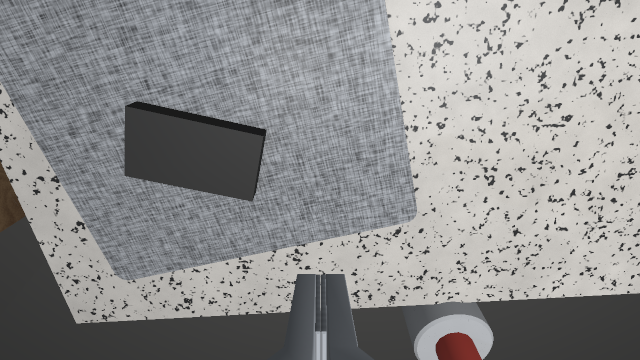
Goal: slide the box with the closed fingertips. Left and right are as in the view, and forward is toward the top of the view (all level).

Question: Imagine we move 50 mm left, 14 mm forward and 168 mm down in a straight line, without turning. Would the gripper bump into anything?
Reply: No
